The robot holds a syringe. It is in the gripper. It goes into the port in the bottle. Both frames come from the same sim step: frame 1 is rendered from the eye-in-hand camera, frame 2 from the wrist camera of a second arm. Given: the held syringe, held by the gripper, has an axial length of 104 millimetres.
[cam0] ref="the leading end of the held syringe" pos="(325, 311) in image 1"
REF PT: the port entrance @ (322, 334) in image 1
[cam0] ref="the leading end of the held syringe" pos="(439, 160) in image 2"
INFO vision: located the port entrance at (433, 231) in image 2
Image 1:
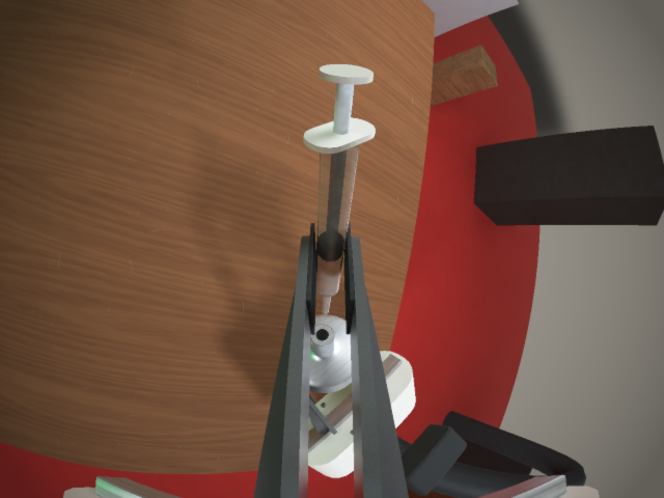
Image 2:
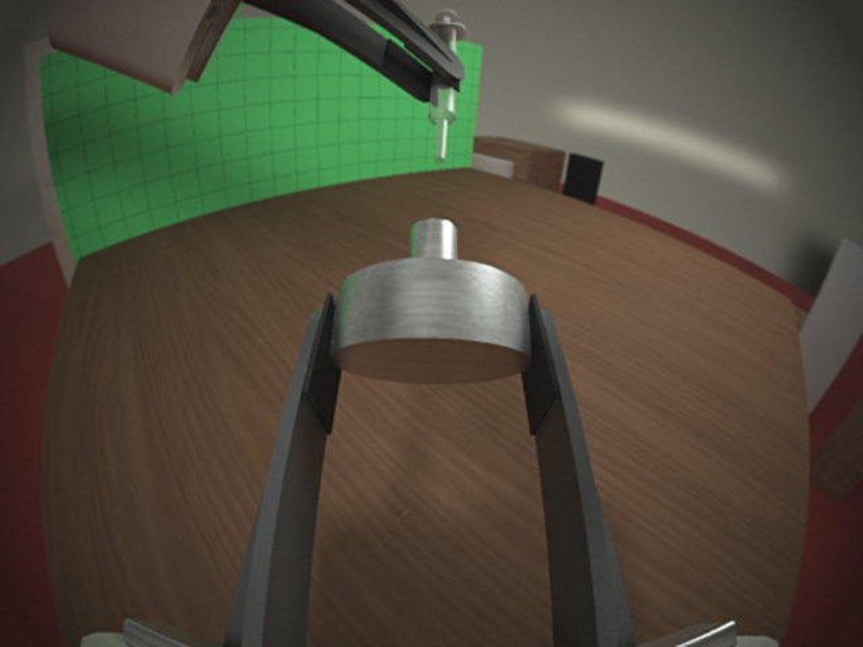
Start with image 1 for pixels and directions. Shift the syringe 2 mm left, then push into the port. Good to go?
Not yet. Swing the syringe's rear end 3 degrees left, pivoting on its tip. Then make that move, and guide it straight in.

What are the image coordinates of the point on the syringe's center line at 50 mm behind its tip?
(331, 240)

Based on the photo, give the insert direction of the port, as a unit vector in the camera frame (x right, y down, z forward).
[0.00, 0.66, 0.76]

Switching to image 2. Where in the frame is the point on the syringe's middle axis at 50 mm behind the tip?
(443, 74)

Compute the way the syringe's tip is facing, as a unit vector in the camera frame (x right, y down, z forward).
[-0.05, 0.96, -0.27]

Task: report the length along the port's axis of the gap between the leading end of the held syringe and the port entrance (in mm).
28 mm

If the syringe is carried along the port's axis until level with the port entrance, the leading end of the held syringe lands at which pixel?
(439, 228)

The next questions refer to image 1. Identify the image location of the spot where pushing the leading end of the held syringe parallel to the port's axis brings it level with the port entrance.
(326, 334)

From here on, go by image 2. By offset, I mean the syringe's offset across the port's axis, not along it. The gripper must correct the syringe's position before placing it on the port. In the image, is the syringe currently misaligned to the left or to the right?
To the right
